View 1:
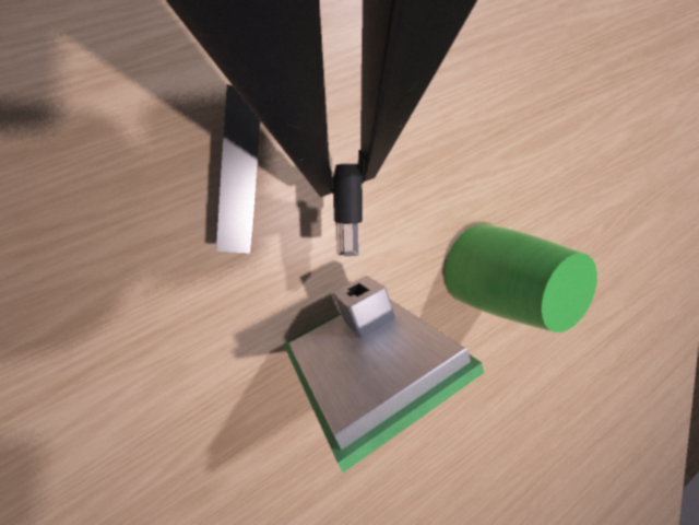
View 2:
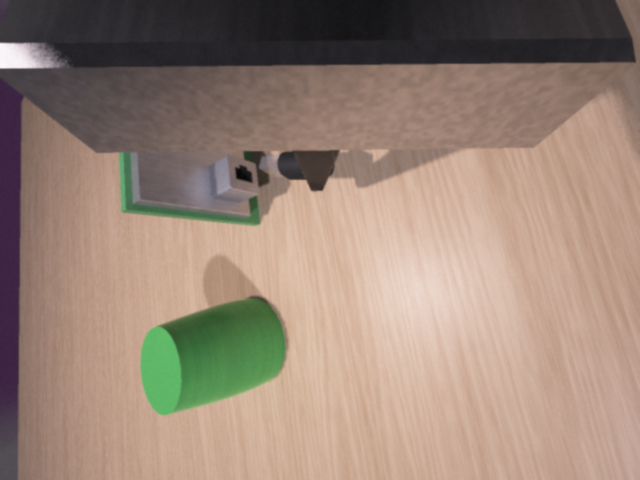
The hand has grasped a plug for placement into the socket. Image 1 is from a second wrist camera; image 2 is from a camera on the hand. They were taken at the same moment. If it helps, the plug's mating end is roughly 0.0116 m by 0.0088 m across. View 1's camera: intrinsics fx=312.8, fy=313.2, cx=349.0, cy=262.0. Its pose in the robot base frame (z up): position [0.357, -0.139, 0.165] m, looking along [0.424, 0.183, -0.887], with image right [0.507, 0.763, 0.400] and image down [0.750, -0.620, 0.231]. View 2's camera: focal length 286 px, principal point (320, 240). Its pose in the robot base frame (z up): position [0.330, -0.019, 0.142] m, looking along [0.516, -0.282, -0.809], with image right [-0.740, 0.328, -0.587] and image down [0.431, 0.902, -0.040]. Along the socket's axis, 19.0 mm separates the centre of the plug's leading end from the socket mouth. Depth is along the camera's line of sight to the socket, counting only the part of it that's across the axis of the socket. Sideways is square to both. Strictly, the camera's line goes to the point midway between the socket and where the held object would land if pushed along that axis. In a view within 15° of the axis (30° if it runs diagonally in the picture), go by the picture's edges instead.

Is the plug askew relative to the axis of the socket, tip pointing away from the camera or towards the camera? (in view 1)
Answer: Towards
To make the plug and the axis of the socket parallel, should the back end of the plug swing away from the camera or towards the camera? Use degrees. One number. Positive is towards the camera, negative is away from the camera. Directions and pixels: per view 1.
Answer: 6.9
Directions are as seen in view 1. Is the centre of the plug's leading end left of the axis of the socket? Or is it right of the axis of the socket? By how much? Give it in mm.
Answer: 1.6 mm right
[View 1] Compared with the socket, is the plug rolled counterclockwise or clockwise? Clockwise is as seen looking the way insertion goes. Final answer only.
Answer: Clockwise
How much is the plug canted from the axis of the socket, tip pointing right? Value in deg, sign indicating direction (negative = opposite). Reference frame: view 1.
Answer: -17.7
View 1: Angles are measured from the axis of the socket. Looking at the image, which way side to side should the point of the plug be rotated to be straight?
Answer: Right
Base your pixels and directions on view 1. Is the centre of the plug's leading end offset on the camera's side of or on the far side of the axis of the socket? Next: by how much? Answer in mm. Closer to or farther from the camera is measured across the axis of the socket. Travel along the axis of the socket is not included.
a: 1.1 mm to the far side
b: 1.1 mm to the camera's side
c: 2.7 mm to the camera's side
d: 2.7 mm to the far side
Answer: a
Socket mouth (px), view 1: (358, 289)
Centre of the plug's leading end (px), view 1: (348, 253)
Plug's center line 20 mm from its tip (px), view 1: (347, 210)
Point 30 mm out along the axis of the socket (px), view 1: (338, 234)
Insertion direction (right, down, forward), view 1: [0.32, 0.87, 0.37]
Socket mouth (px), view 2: (244, 175)
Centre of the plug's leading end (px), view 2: (267, 167)
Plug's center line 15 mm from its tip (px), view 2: (287, 166)
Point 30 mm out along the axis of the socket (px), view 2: (280, 156)
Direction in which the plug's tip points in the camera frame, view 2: [-0.81, -0.12, 0.57]
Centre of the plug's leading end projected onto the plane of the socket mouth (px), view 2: (245, 178)
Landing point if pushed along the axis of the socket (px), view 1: (361, 287)
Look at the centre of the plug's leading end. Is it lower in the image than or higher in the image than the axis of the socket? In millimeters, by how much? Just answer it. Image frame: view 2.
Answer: 1.9 mm lower
